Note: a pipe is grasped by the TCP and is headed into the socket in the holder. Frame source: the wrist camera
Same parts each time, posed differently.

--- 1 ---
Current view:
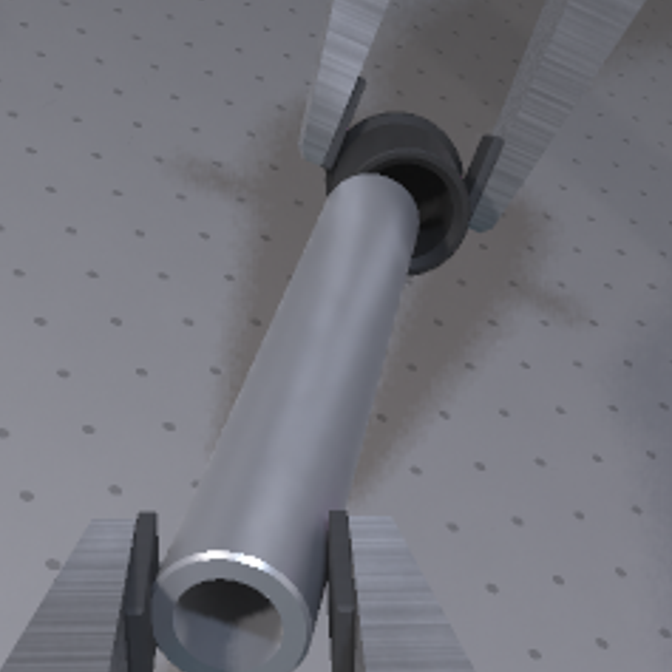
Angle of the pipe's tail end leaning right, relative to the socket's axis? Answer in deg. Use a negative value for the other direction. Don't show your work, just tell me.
-11
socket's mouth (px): (405, 214)
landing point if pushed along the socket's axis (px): (369, 215)
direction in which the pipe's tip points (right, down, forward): [0.13, -0.47, 0.87]
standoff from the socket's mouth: 3.2 mm

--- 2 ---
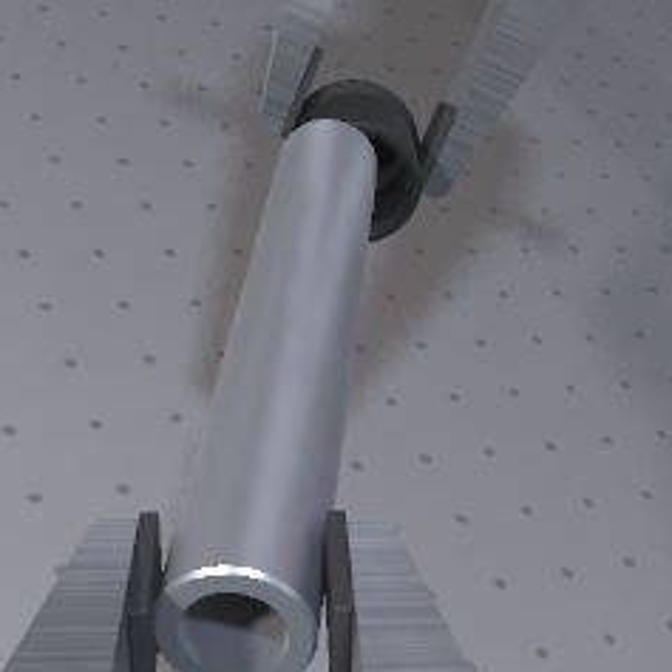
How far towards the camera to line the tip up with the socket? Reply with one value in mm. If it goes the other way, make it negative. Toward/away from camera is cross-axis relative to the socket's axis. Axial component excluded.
-9.4
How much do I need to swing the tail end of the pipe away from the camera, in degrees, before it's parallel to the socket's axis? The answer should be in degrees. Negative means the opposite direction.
-3
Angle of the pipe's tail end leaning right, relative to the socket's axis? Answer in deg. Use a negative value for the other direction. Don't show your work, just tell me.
-7
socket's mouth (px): (358, 185)
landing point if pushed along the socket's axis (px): (325, 141)
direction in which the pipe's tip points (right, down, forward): [0.06, -0.55, 0.83]
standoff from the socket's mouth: 14.1 mm

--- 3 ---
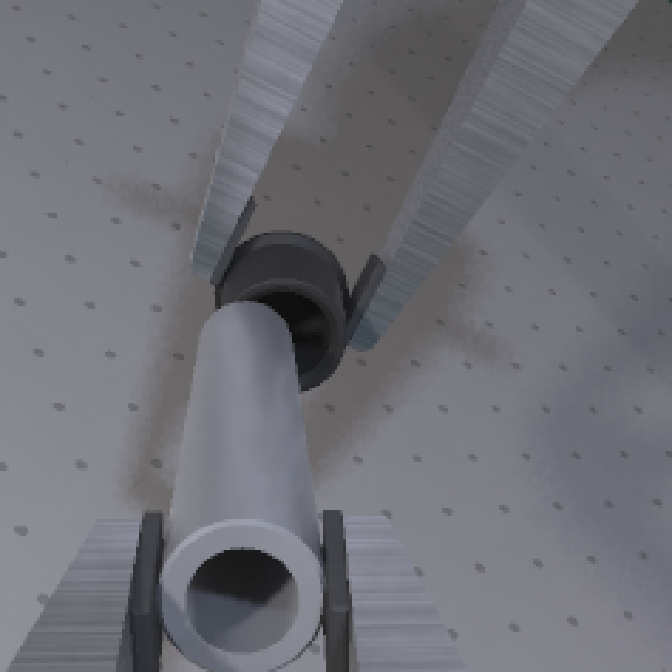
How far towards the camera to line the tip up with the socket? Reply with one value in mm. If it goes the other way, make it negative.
-0.2
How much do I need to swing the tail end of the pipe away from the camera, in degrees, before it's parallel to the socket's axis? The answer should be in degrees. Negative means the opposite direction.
12
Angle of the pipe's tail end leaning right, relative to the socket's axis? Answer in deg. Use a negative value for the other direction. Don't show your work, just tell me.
1
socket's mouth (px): (283, 339)
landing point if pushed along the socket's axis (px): (246, 338)
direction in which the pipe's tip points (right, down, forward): [-0.08, -0.27, 0.96]
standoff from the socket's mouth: 4.3 mm

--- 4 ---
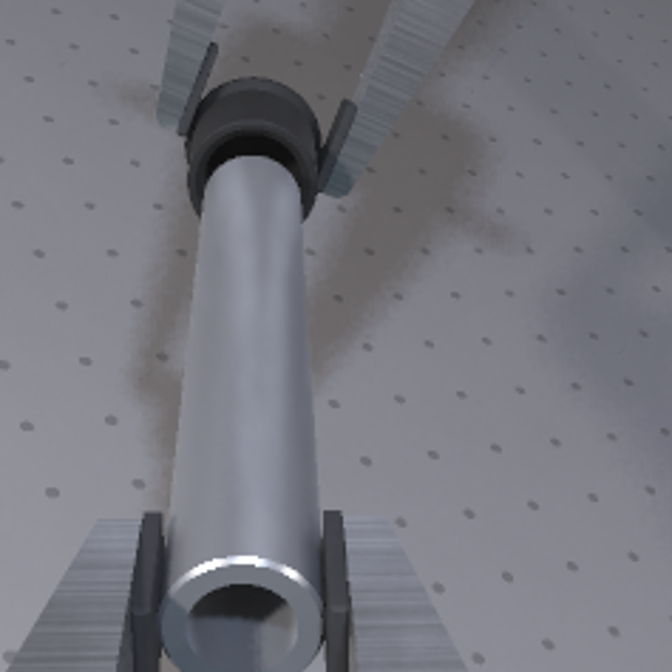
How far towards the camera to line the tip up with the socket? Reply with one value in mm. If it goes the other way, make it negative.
0.0
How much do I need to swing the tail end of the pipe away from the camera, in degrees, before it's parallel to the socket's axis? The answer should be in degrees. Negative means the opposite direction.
0
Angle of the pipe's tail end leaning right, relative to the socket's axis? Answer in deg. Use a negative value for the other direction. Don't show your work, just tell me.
0
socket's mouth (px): (252, 184)
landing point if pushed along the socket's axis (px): (252, 184)
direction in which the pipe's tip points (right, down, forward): [-0.06, -0.50, 0.86]
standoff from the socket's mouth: 9.4 mm

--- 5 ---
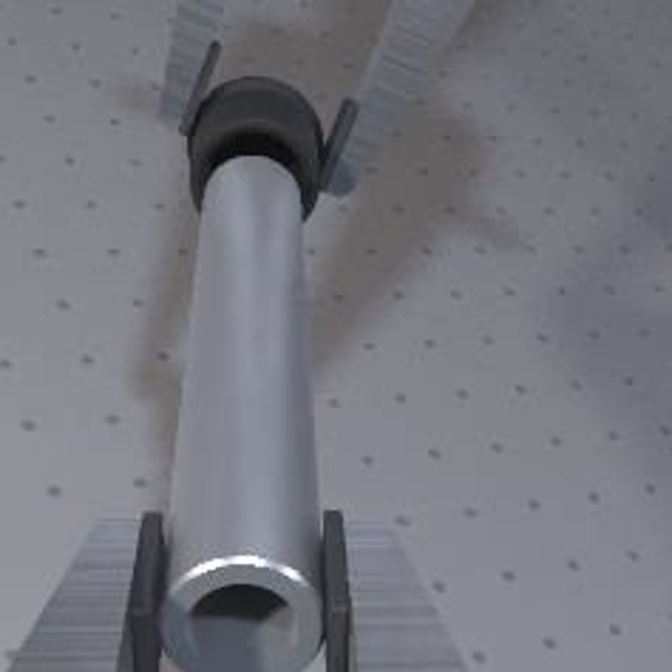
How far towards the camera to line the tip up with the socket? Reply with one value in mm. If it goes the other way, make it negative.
0.0
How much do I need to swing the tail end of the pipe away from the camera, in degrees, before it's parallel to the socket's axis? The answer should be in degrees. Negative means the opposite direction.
0
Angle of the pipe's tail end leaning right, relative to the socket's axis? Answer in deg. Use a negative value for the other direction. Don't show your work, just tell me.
0
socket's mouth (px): (254, 183)
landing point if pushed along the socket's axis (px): (252, 183)
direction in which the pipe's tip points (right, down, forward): [-0.06, -0.50, 0.86]
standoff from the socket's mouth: 9.9 mm
